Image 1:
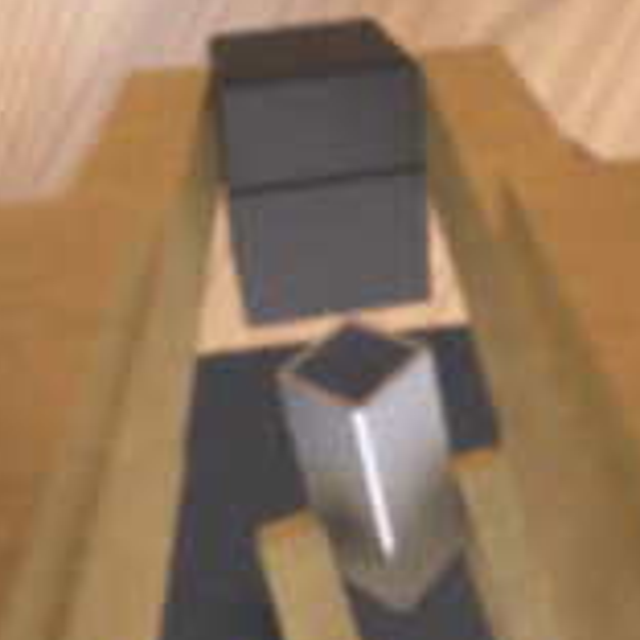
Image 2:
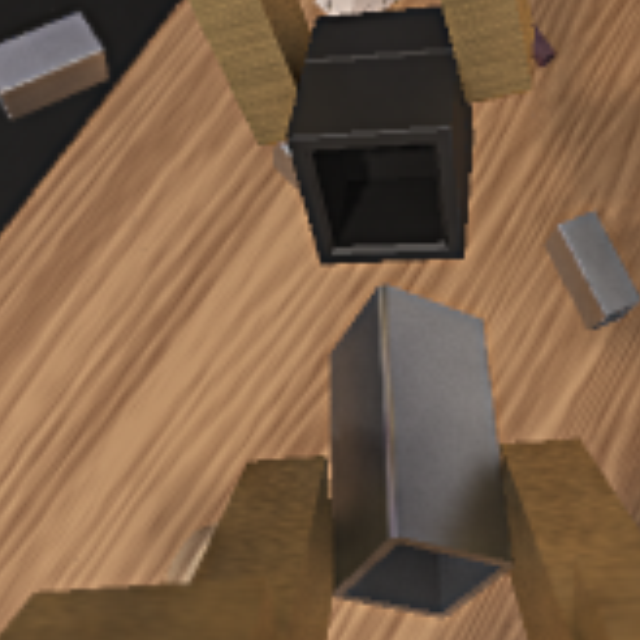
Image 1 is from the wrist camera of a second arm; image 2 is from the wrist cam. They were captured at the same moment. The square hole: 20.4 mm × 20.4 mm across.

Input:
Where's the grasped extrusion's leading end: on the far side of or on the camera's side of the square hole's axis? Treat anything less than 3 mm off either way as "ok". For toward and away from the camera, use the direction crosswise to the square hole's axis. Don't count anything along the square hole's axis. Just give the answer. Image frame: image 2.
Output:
far side
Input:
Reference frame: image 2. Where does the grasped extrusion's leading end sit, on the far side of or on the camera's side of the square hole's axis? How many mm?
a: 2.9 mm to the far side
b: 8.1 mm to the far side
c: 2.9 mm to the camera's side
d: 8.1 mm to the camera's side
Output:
b
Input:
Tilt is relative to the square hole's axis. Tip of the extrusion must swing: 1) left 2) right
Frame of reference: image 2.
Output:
2
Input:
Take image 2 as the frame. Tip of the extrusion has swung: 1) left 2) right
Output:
1
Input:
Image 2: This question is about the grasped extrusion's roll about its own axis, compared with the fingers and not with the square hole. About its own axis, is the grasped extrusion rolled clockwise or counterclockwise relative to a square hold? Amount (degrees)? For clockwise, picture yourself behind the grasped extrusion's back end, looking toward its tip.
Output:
clockwise, 32°
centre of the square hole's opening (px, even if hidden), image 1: (323, 273)
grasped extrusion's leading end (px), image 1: (352, 361)
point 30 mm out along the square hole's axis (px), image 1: (336, 432)
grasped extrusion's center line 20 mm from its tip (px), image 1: (372, 449)
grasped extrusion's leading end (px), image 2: (405, 340)
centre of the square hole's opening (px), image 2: (379, 202)
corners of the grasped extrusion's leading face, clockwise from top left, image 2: (380, 282), (487, 320), (426, 390), (326, 358)
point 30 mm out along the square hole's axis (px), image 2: (360, 329)
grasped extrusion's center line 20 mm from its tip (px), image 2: (411, 436)
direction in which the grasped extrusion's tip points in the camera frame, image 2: [-0.05, -0.86, 0.51]
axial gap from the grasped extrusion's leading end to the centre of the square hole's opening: 23.3 mm
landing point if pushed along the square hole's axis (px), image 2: (416, 244)
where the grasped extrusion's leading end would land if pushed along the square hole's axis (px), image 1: (344, 241)
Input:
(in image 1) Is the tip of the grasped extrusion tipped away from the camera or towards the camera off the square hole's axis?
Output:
towards
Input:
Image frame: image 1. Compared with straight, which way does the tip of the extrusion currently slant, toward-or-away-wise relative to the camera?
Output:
Toward the camera
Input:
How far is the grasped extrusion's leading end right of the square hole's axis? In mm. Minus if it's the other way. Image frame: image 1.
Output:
3.7
